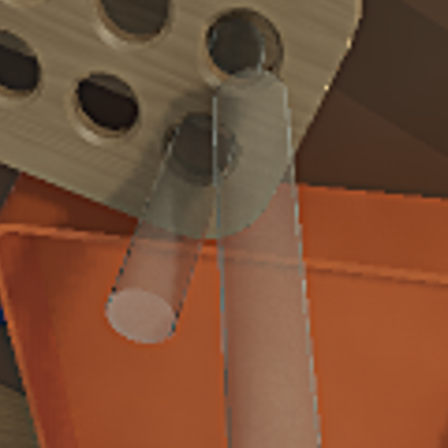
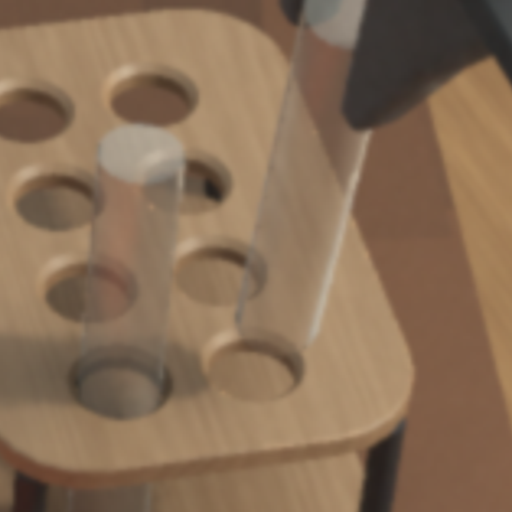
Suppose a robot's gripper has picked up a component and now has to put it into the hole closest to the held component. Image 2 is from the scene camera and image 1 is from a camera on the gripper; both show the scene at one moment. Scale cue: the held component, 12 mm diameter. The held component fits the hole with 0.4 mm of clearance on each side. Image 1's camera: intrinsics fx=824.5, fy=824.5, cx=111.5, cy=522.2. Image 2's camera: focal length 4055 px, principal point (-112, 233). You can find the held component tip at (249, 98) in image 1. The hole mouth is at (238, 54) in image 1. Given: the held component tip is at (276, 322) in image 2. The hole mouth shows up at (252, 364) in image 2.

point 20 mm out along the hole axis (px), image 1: (213, 124)
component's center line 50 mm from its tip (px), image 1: (267, 354)
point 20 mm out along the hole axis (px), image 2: (264, 265)
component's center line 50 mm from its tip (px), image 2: (320, 140)
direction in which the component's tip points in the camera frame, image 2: [-0.03, 0.50, 0.86]
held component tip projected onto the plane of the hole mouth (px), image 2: (268, 382)
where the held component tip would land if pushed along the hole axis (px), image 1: (263, 56)
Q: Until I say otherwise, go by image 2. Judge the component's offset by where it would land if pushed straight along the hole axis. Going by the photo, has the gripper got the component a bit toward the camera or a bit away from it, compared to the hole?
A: A bit toward the camera, 3 mm.
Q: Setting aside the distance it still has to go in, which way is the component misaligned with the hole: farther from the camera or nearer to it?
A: Nearer
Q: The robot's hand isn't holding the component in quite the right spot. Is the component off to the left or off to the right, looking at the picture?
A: It's off to the right.
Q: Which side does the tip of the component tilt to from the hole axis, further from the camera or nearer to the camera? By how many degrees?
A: further, 16°
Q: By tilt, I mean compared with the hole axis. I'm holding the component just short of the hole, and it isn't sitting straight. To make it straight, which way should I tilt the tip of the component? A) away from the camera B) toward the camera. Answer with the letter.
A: B
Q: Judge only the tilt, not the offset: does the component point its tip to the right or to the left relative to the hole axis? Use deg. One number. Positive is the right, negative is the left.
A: -3
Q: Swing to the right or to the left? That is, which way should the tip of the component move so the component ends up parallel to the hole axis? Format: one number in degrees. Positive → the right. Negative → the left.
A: 3
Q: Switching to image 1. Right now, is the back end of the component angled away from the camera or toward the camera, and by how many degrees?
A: Away from the camera, 4 degrees
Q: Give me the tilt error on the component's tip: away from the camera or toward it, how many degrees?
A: Toward the camera, 4°
